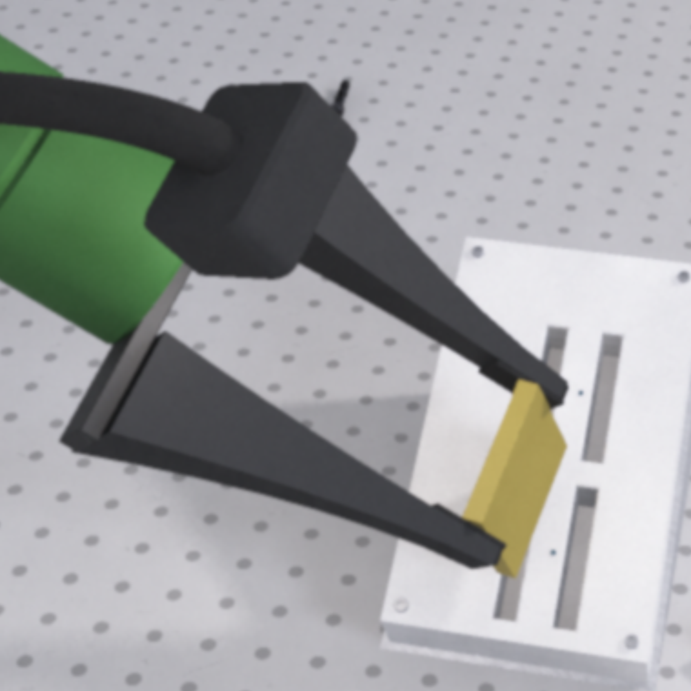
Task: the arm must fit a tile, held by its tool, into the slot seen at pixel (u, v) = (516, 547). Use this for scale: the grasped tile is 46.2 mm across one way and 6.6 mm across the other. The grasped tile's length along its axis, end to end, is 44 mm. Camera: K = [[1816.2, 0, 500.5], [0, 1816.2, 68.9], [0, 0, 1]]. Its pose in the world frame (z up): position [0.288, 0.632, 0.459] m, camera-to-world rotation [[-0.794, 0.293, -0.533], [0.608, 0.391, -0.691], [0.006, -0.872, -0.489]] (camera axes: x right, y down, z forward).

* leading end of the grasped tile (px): x=533, y=508
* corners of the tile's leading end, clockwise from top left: x=549, y=440, x=568, y=446, x=516, y=579, x=497, y=573
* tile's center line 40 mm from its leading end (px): x=503, y=455
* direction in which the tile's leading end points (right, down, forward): [0.24, 0.59, 0.77]
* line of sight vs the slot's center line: 21 degrees
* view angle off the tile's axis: 27 degrees
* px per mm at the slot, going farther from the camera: 3.0
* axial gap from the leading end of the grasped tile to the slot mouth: 1.0 cm
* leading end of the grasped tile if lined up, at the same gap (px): x=514, y=536
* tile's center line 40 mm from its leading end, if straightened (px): x=524, y=457
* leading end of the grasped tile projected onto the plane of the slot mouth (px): x=535, y=520

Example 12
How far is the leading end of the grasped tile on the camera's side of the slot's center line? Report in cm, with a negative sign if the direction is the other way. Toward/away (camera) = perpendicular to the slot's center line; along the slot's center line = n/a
-0.8

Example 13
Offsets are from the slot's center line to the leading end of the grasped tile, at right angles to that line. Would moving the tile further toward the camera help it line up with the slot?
Yes

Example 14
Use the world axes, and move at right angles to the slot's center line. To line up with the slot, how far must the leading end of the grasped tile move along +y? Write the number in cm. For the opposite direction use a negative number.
0.3

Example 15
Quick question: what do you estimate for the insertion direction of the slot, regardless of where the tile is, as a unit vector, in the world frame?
[-0.33, -0.29, -0.90]

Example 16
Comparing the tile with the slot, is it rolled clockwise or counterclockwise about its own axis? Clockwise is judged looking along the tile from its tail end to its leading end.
clockwise

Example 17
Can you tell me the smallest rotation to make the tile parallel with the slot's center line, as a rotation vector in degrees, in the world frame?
[-6, -5, 4]

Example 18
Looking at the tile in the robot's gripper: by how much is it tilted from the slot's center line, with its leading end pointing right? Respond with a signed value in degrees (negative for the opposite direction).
9

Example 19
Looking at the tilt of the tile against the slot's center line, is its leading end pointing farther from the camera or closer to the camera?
closer

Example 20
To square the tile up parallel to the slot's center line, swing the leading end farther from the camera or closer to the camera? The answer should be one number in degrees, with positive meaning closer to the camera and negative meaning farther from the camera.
-3
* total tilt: 9 degrees
